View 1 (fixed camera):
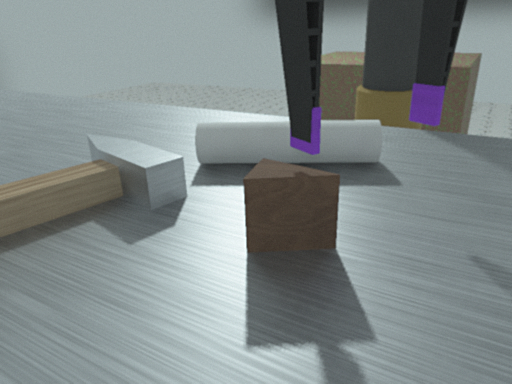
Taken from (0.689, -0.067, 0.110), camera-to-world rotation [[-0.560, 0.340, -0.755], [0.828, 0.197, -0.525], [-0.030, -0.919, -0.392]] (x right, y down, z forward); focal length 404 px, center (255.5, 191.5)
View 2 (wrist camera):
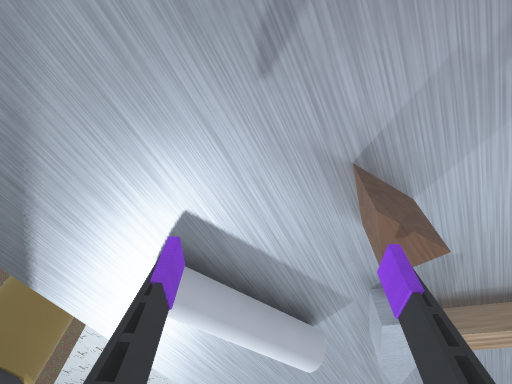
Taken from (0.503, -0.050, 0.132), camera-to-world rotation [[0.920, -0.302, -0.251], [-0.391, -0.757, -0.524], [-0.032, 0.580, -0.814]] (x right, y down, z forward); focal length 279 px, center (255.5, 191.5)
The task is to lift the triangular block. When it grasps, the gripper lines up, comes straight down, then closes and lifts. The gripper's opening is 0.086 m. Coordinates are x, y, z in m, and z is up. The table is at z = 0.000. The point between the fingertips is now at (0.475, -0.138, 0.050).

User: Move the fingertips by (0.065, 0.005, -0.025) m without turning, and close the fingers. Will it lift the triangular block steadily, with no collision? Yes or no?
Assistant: No

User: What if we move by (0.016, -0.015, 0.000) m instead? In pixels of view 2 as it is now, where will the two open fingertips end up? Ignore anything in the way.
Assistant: (230, 264) and (423, 271)

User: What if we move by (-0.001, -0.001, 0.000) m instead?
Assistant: (182, 252) and (380, 259)
